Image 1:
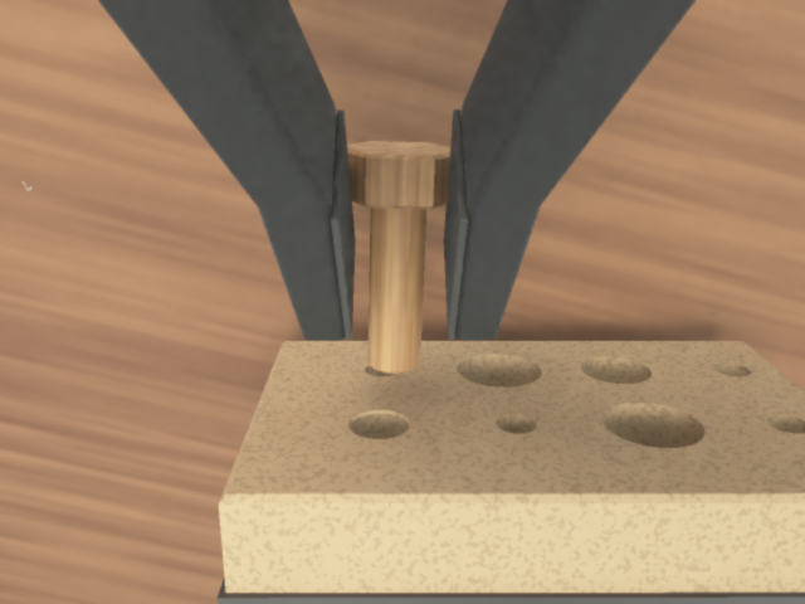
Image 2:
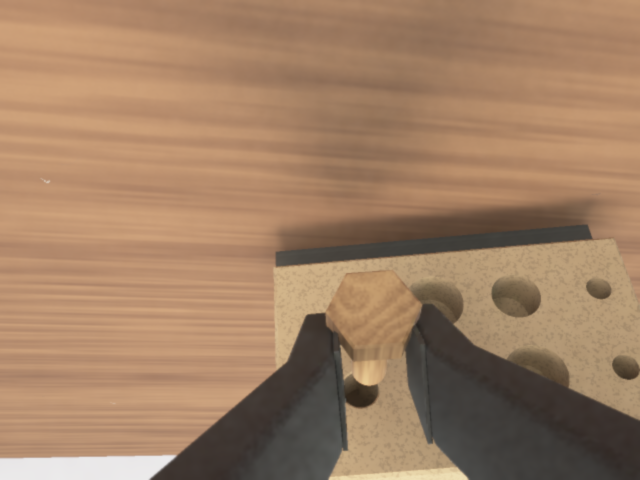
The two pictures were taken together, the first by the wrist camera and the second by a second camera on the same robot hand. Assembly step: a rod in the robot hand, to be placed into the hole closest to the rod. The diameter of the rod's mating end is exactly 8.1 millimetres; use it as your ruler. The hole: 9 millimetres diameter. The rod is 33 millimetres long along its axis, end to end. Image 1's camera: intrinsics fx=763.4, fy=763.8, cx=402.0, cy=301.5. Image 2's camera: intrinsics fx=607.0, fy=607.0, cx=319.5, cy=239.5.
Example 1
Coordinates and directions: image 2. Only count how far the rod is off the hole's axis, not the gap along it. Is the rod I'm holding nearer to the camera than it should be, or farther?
It's farther than it should be.
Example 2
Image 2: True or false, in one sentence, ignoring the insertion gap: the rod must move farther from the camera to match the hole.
False, it must not move farther from the camera.
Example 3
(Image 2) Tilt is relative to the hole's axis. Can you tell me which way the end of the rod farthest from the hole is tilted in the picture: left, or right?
Right
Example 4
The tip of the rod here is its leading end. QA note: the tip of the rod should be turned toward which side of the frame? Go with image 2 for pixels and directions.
Right
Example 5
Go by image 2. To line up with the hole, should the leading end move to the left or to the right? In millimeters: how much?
left, 2.1 mm
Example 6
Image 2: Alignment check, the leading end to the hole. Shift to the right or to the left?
left
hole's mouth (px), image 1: (379, 424)
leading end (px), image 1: (394, 363)
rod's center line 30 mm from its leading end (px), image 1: (399, 167)
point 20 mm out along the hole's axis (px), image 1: (378, 302)
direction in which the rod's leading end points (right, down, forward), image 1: [-0.03, 0.95, 0.32]
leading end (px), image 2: (368, 368)
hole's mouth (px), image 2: (360, 388)
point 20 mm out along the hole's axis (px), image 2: (359, 358)
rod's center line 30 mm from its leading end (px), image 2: (373, 313)
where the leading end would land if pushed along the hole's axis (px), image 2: (368, 382)
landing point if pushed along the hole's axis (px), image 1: (394, 419)
